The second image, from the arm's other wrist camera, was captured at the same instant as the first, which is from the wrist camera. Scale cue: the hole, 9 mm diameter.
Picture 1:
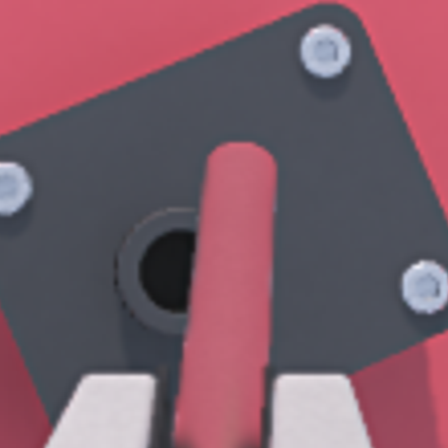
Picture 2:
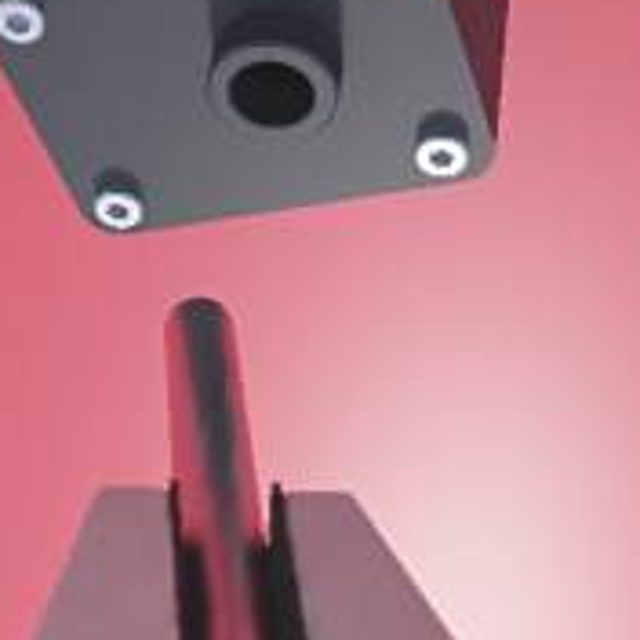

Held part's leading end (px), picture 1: (240, 174)
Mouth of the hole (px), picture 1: (182, 271)
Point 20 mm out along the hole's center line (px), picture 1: (200, 274)
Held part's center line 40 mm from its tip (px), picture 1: (222, 400)
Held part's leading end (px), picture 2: (199, 330)
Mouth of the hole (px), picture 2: (271, 95)
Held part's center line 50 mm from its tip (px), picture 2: (222, 561)
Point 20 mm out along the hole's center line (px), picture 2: (245, 234)
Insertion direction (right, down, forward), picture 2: [0.17, -0.81, 0.57]
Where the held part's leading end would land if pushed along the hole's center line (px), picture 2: (233, 158)
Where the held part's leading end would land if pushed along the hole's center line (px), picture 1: (213, 182)

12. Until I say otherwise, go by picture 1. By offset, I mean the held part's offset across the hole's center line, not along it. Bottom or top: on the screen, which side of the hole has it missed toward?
top

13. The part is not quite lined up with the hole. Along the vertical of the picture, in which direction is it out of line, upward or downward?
Upward

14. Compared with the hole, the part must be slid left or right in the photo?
Left

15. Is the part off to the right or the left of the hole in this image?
The right

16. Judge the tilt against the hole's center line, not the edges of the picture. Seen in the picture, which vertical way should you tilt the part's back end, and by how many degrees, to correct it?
Up, 28.7°

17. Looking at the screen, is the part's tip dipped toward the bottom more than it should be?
No

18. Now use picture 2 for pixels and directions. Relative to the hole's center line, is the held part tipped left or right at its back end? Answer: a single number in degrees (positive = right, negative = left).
6.3

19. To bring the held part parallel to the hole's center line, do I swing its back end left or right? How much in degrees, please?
Left, 6.3°

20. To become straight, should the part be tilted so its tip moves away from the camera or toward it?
It should be tilted so its tip moves toward the camera.
